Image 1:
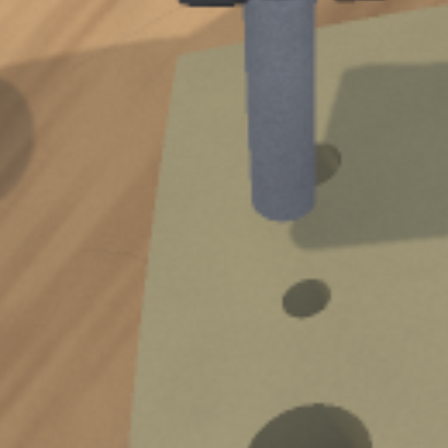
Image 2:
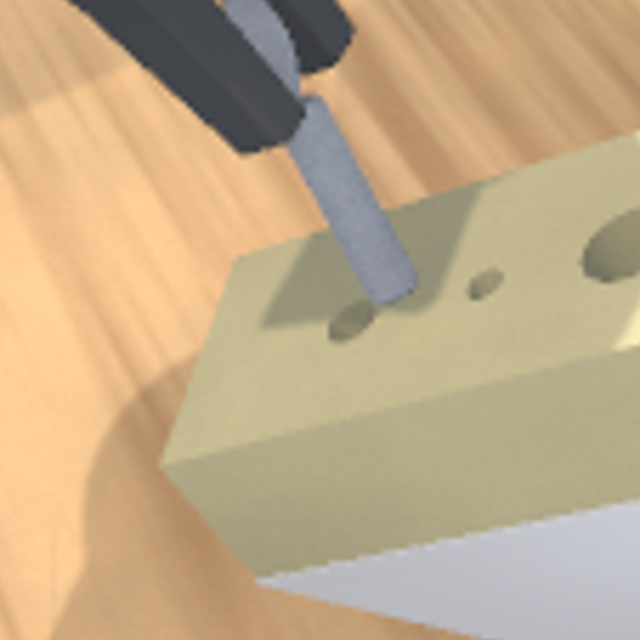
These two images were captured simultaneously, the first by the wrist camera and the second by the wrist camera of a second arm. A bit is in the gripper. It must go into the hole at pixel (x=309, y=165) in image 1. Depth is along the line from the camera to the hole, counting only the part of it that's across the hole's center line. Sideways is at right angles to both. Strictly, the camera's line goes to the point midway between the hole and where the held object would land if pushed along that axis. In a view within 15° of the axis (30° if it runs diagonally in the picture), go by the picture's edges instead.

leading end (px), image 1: (284, 203)
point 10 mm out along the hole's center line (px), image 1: (287, 99)
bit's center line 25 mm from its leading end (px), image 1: (279, 13)
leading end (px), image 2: (396, 292)
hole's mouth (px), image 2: (351, 322)
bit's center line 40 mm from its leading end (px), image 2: (252, 27)
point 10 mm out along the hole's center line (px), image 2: (312, 270)
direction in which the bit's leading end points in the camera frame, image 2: [0.47, 0.83, 0.29]
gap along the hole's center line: 4 mm
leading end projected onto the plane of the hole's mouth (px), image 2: (411, 313)
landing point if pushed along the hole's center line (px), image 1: (293, 228)
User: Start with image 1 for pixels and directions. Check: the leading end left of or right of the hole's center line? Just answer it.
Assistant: left
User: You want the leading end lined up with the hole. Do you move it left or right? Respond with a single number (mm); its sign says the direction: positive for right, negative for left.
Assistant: 4
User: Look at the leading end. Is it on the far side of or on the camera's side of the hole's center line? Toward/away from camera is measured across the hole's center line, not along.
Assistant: camera's side
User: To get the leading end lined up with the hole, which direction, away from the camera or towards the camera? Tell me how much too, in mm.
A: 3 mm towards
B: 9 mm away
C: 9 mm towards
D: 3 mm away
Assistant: B
